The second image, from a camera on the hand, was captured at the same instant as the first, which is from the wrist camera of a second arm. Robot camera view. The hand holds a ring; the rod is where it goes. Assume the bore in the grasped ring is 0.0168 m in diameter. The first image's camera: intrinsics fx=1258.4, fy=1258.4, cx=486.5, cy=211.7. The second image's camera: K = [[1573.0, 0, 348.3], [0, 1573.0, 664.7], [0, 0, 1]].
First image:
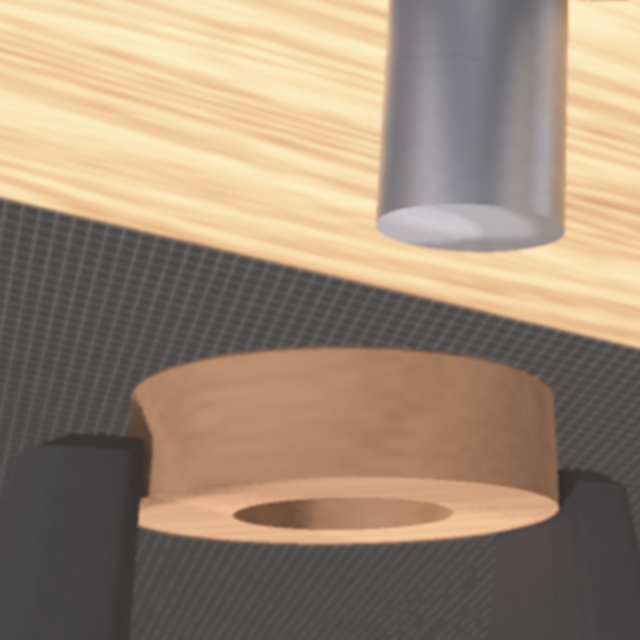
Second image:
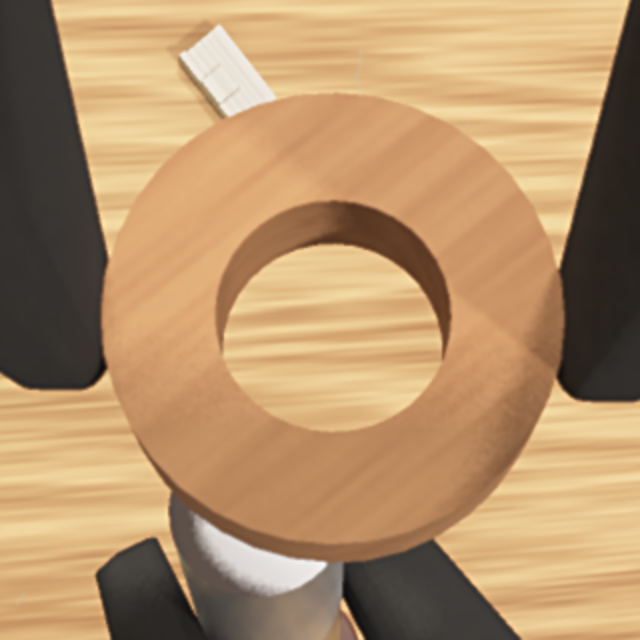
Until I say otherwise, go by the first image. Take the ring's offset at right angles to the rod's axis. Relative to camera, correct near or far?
Near
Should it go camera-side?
Yes.
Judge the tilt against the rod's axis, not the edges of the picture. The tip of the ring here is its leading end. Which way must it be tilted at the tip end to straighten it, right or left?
right
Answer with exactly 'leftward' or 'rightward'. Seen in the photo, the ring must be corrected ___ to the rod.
rightward
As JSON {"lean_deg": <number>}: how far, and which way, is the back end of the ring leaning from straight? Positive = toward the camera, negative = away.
{"lean_deg": 6}
